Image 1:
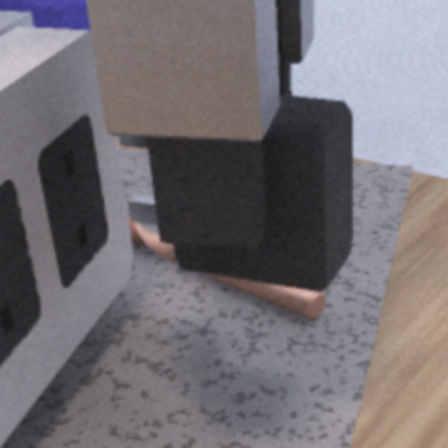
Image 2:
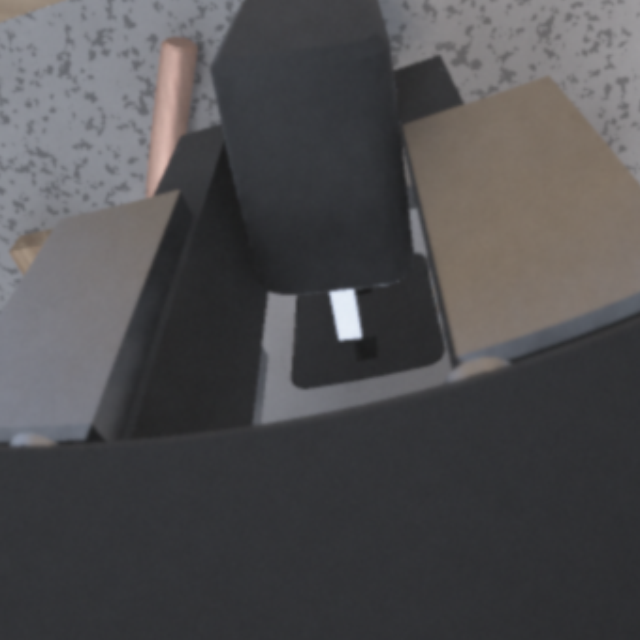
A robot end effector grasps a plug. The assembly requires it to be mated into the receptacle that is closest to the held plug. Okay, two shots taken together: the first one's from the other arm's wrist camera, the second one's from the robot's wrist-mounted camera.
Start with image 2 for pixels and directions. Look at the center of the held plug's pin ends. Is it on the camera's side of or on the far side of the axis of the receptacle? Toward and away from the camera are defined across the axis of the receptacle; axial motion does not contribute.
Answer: Camera's side

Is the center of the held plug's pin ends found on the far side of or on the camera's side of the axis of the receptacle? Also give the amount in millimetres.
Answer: 10 mm to the camera's side

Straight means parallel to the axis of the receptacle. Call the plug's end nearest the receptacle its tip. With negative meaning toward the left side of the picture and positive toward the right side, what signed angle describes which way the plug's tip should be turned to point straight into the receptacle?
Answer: +6.5°

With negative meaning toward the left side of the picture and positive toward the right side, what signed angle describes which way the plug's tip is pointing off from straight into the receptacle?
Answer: -6.5°

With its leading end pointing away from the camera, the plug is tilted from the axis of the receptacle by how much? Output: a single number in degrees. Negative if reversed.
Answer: 1.2

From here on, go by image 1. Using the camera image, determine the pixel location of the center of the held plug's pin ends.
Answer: [126, 170]

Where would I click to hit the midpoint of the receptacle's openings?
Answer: [76, 201]

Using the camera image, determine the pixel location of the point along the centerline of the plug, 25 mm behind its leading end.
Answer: [213, 182]

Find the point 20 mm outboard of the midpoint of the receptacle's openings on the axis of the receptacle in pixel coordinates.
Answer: [145, 207]

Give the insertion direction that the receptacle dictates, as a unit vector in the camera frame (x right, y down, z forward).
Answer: [-0.98, -0.11, 0.17]

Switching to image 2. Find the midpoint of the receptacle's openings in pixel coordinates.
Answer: [363, 315]

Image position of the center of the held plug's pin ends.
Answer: [348, 292]

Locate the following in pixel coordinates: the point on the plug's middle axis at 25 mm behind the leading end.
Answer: [331, 188]

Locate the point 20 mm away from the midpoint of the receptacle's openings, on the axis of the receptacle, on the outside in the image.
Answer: [341, 248]

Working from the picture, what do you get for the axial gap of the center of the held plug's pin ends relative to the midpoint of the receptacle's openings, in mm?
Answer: 16

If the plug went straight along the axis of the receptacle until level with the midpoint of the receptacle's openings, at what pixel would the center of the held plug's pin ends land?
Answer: [367, 346]

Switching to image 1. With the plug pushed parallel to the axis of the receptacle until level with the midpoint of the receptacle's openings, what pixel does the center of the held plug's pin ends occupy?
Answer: [69, 165]

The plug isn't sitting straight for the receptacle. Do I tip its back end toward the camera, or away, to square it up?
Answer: Away

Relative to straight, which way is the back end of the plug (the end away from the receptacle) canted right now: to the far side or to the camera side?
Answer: Camera side

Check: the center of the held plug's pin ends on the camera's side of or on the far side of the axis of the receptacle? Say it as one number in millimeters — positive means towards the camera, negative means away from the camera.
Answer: 5

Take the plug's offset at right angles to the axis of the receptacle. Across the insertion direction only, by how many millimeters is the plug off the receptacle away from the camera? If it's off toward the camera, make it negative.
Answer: -5 mm

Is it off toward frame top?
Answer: Yes
